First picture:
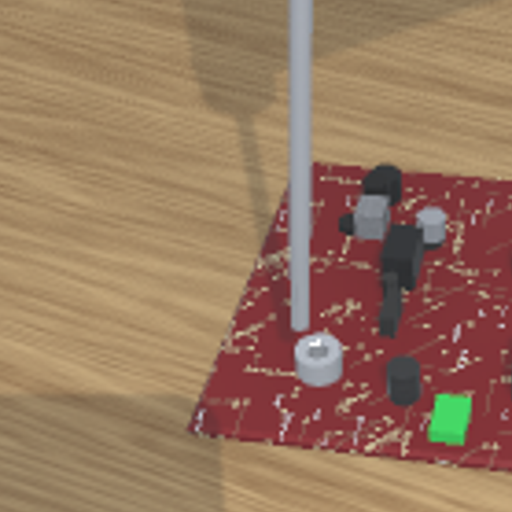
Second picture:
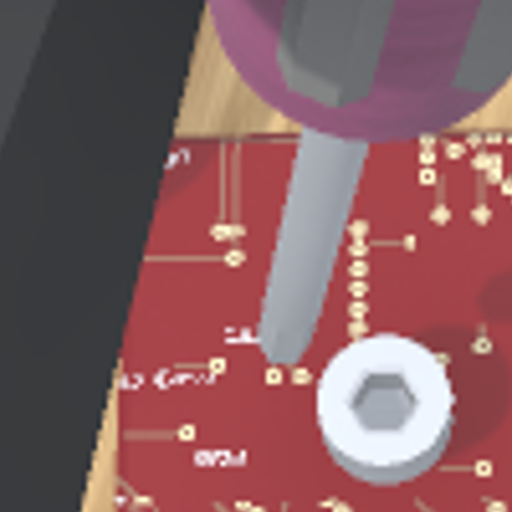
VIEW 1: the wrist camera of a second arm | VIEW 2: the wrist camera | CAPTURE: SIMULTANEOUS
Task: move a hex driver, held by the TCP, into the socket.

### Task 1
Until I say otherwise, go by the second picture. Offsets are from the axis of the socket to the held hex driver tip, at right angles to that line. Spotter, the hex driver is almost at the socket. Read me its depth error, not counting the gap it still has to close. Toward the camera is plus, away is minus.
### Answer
-2 mm
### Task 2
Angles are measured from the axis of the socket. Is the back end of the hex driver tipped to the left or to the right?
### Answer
right
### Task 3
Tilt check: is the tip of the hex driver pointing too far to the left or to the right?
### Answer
left
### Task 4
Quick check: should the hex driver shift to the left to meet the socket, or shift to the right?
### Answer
It should shift to the right.
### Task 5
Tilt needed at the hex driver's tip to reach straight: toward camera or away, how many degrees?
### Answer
Toward, 5.1°
